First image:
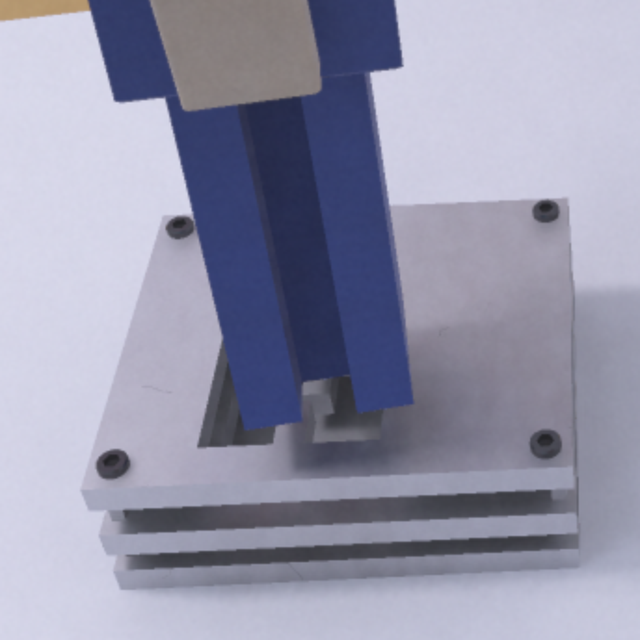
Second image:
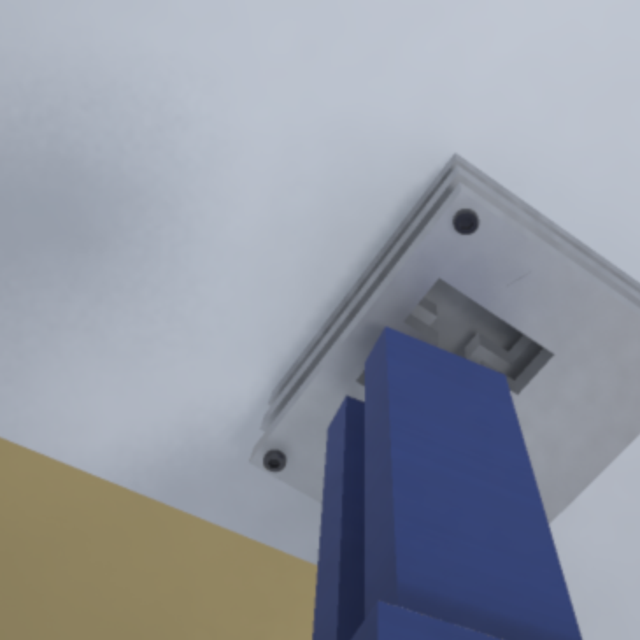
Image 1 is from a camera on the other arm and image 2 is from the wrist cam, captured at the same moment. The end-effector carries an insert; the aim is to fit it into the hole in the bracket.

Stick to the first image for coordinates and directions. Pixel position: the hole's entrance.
(300, 374)
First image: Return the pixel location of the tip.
(328, 364)
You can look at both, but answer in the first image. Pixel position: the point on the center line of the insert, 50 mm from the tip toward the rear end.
(292, 173)
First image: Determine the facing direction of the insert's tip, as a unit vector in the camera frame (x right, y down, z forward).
[0.03, 0.83, 0.55]
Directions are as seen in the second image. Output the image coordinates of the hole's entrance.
(454, 367)
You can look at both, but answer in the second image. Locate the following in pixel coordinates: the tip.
(415, 398)
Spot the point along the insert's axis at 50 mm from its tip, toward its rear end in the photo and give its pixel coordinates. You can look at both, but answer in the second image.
(430, 557)
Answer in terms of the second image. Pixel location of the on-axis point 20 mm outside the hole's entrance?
(457, 412)
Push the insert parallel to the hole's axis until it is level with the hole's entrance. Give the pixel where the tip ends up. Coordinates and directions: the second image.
(415, 377)
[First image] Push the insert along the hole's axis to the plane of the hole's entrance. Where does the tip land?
(335, 396)
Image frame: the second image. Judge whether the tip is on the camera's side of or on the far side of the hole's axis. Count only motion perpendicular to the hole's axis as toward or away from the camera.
Far side
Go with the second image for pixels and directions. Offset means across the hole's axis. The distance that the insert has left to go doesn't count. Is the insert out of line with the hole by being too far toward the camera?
No
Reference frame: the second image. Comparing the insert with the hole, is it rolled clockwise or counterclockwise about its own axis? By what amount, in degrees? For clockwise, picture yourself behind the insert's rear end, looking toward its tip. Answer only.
Counterclockwise, 9°
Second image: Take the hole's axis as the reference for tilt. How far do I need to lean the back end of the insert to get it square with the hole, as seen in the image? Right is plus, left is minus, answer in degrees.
-4°
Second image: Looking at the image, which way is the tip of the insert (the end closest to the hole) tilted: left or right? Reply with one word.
left
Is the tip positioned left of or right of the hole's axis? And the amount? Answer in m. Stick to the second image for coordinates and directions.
Left, 0.010 m
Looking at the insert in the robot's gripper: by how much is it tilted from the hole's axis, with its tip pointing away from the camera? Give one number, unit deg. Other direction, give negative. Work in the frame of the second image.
-3
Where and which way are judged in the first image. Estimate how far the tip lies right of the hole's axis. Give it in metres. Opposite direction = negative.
0.006
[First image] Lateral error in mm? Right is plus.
6 mm
